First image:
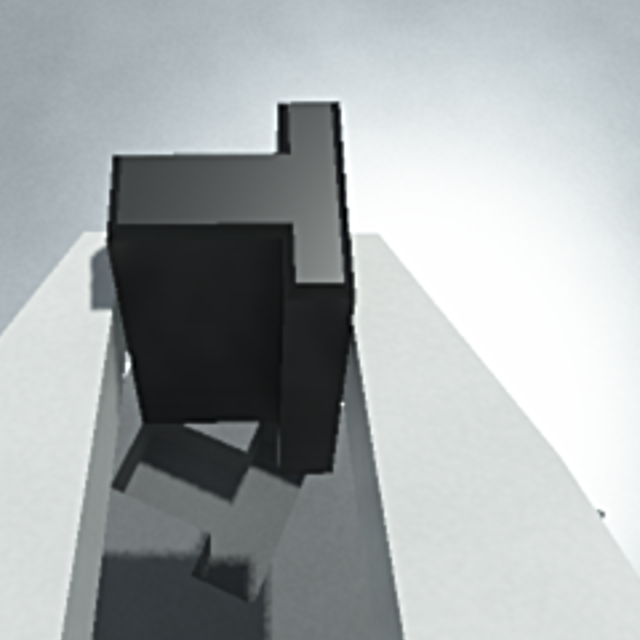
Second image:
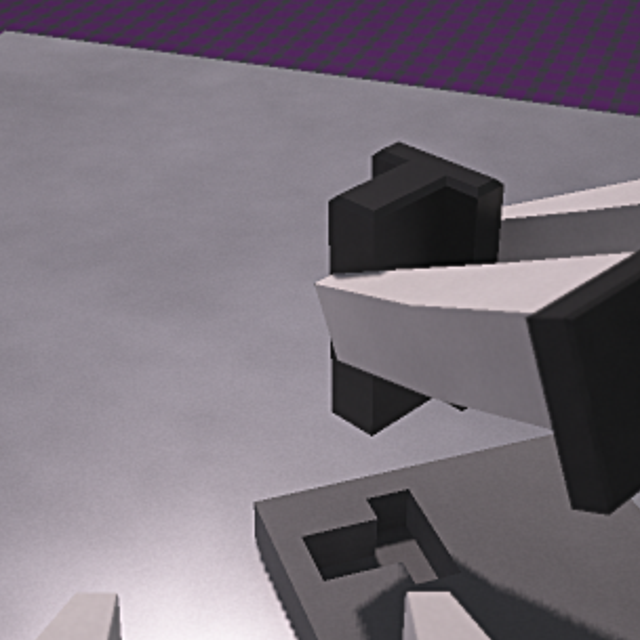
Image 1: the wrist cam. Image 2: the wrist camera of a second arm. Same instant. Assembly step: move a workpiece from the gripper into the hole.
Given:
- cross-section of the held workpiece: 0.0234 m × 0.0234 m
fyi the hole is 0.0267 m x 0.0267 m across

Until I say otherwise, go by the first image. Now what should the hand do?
Roll the workpiece 24° clockwise, as seen from its tail end. Move the workpiece 4 mm to the left. Then push it straight in.

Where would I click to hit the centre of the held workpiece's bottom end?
(235, 388)

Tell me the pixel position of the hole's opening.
(207, 482)

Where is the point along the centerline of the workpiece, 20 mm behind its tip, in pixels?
(232, 312)

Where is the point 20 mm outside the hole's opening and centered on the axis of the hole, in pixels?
(205, 432)

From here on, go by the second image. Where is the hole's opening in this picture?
(374, 543)

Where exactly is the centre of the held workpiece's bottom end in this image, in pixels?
(396, 401)

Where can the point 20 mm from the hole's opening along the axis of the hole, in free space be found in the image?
(378, 469)

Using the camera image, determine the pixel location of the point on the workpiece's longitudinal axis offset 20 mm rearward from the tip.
(398, 310)

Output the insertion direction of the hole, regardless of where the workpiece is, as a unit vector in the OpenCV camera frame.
[0.02, 0.76, 0.64]

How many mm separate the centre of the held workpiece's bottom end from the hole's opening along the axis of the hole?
34 mm

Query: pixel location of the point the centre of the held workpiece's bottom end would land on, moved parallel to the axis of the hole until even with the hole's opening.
(387, 533)

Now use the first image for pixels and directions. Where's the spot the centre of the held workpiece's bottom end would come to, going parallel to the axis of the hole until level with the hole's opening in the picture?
(235, 480)
